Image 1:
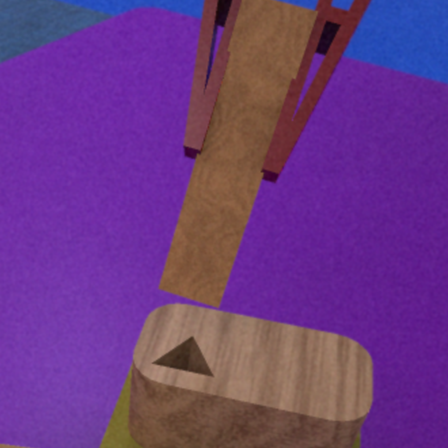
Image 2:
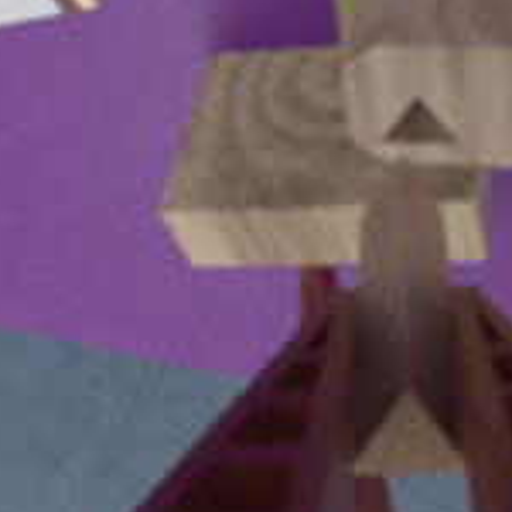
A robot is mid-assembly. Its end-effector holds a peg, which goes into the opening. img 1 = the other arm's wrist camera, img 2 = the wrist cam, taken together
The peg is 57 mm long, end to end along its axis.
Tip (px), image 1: (190, 295)
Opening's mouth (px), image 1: (186, 358)
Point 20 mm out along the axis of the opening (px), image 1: (196, 290)
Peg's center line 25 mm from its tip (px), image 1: (226, 180)
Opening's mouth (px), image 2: (419, 128)
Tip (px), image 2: (402, 196)
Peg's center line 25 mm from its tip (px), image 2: (404, 282)
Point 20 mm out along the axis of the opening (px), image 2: (410, 220)
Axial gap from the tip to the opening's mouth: 17 mm
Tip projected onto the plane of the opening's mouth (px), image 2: (410, 119)
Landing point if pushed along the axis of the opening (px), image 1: (182, 351)

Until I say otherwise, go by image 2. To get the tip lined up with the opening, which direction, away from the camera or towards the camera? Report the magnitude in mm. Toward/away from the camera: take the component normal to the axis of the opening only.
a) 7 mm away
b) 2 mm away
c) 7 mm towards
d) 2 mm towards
b

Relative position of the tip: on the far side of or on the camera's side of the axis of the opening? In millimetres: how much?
2 mm to the camera's side

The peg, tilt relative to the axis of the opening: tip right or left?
Left

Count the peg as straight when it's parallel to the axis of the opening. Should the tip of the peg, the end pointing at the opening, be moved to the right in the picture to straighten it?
Yes

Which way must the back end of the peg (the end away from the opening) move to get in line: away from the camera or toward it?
Away from the camera

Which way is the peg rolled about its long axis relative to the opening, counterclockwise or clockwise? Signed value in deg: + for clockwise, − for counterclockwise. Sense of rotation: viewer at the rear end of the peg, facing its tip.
2

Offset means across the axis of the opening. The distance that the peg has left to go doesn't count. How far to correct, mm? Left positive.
-2 mm

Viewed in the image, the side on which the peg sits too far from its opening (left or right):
Left

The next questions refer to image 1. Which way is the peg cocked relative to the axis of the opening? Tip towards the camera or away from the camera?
Towards
